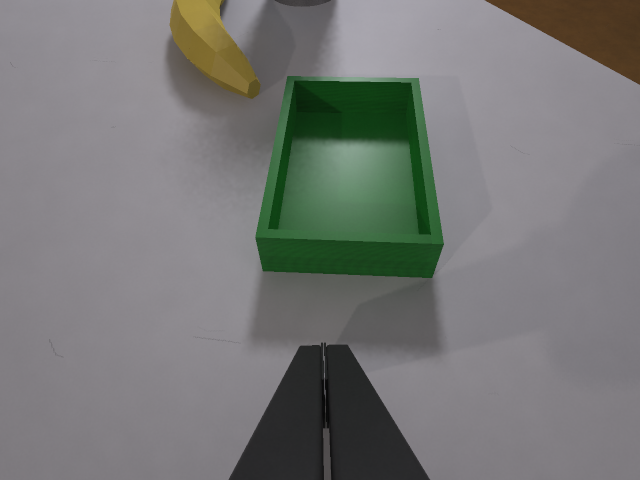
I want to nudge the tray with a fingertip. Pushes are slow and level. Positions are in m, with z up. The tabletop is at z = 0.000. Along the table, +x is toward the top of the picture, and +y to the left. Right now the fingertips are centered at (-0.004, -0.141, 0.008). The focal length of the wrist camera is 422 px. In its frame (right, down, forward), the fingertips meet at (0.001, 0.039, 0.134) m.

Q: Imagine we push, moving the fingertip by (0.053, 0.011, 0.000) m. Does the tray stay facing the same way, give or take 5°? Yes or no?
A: No

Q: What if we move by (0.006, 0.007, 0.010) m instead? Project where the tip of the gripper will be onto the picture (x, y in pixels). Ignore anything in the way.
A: (299, 333)

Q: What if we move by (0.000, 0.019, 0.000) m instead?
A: (265, 364)

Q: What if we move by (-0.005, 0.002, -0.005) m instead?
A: (318, 386)

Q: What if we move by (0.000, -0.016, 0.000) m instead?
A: (374, 363)

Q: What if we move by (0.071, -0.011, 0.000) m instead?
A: (350, 201)

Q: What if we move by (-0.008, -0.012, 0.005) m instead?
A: (365, 383)
